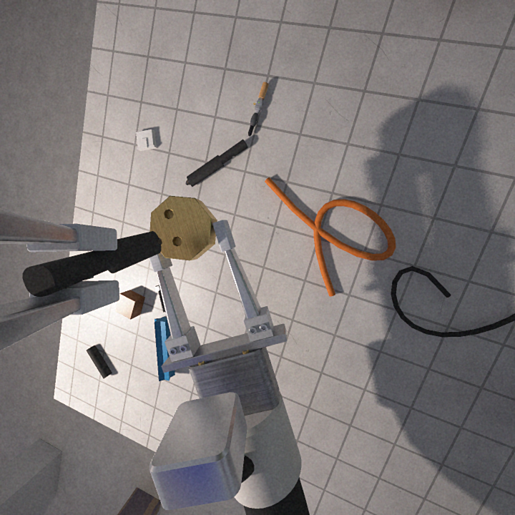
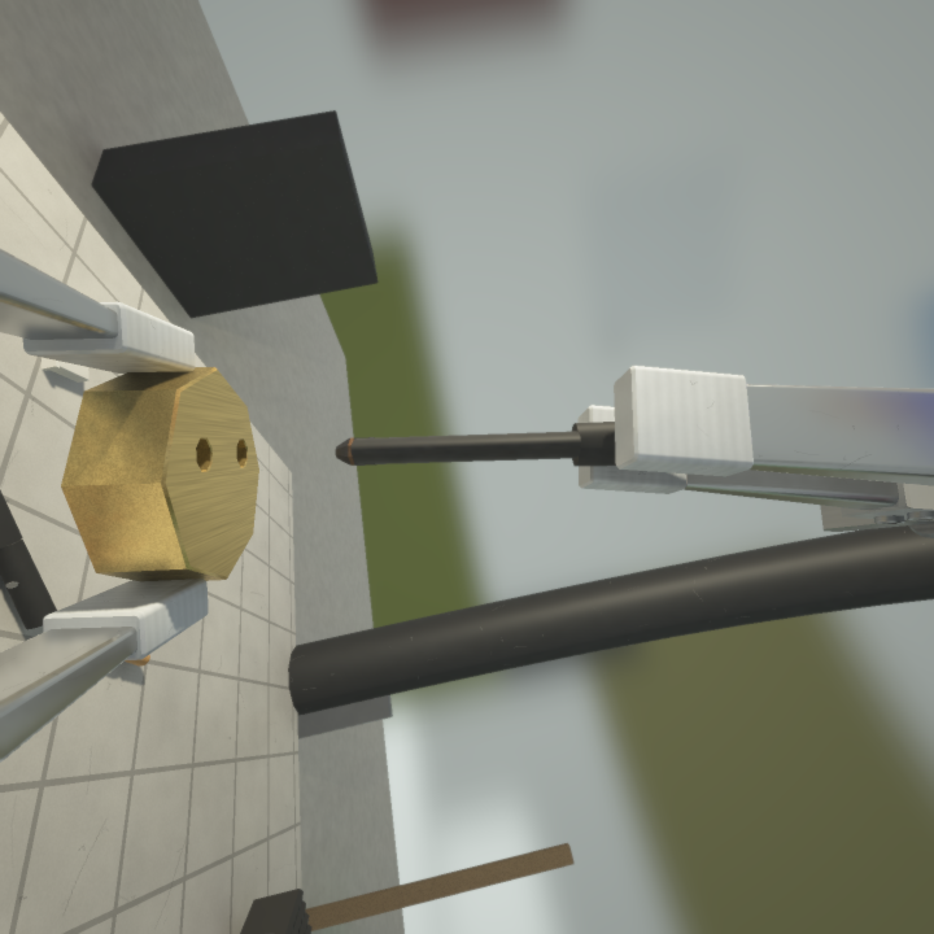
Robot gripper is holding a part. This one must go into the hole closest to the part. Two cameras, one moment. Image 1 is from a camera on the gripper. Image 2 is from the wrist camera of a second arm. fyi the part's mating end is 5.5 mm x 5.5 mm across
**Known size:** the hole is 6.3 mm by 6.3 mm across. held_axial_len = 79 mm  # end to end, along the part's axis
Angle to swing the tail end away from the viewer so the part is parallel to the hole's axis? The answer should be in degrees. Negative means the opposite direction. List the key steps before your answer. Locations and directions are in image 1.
Tip at (159, 241)
50 mm back along its center line: (104, 259)
If it were straight, that would be at (98, 241)
The difference has a component of 4.3 px toward the viewer
At about 2.41 px/mm, that's 4.3 / 2.41 = 1.8 mm
Its tail end leans asin(1.8 / 50) = 2° that way, so its tip points away from the viewer
Final answer: 2
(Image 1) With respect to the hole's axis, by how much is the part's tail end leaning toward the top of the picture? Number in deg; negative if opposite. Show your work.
Tip at (159, 241)
50 mm back along its center line: (104, 259)
If it were straight, that would be at (98, 241)
The difference has a component of 18.2 px toward the bottom of the picture
At about 2.57 px/mm, that's 18.2 / 2.57 = 7.1 mm
Its tail end leans asin(7.1 / 50) = 8° that way, so its tip points toward the top of the picture
Final answer: -8
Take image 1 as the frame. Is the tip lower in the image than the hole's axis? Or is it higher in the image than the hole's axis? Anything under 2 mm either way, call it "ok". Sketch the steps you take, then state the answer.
Tip at (159, 241), hole at (177, 241)
Gap along the axis ≈ 25.7 mm
Pushed straight in, it lands at (177, 241)
Its miss has a component of 0.2 px toward the top of the picture
Scale that way ≈ 1.47 px/mm
Offset = 0.2 / 1.47 = 0.1 mm
Final answer: ok
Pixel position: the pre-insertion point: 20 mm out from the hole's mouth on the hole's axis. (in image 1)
(163, 241)
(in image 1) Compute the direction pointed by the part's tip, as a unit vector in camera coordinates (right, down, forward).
[0.06, -0.20, 0.98]
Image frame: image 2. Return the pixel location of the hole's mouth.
(204, 454)
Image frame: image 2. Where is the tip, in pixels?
(337, 452)
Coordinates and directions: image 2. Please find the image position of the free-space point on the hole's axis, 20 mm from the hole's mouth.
(308, 452)
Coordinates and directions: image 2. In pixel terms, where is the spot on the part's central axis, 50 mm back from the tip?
(586, 444)
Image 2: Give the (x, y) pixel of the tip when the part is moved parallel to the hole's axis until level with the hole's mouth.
(204, 456)
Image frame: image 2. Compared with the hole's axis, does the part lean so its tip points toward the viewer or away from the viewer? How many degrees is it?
away, 8°
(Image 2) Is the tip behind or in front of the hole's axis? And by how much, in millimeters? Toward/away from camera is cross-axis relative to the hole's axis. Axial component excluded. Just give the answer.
0.0 mm
